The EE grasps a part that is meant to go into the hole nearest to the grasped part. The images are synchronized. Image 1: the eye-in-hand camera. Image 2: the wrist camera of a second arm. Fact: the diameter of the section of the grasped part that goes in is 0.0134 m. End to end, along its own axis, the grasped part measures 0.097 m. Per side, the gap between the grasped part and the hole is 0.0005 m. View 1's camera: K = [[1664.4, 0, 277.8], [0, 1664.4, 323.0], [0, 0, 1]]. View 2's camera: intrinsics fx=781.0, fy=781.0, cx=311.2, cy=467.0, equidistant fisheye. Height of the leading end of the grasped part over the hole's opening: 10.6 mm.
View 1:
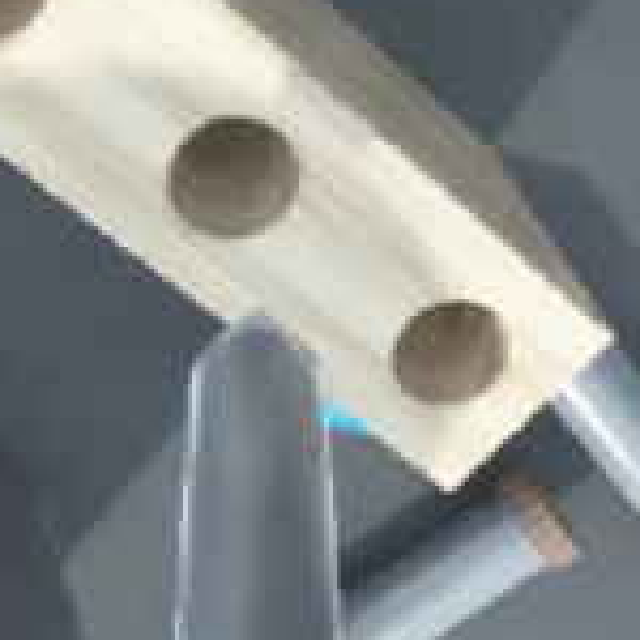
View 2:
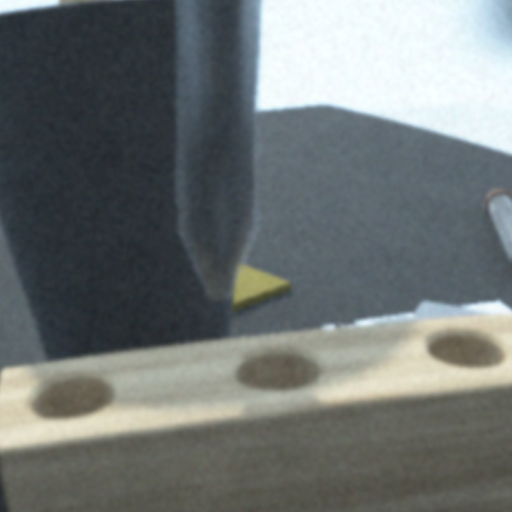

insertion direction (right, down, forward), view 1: [-0.15, -0.48, 0.87]
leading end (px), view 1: (258, 320)
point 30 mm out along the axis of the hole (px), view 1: (276, 315)
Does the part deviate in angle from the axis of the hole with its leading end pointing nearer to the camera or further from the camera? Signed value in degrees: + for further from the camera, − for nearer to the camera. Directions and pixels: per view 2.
-9
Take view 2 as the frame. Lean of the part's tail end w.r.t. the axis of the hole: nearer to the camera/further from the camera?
further
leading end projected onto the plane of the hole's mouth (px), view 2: (222, 353)
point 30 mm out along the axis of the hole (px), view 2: (274, 195)
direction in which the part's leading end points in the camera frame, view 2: [-0.03, 0.89, 0.45]
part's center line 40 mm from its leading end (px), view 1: (257, 573)
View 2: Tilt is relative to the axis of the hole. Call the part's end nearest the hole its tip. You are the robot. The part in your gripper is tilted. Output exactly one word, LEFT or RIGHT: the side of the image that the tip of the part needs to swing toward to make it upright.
RIGHT
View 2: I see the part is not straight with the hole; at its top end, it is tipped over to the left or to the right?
It is tipped to the right.
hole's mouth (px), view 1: (235, 182)
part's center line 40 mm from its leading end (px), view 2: (219, 59)
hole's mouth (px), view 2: (277, 367)
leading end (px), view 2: (219, 298)
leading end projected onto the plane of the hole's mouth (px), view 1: (245, 274)
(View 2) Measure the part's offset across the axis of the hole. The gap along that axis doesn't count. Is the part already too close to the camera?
No
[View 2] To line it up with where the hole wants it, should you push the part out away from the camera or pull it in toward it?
Pull in
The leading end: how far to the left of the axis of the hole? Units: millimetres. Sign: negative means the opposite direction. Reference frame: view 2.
9.4
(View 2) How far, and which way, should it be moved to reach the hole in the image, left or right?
9.4 mm right
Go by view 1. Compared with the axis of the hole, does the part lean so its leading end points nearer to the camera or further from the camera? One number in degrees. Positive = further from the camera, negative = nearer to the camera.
-1
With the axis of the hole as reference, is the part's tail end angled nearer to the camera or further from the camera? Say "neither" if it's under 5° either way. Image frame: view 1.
neither
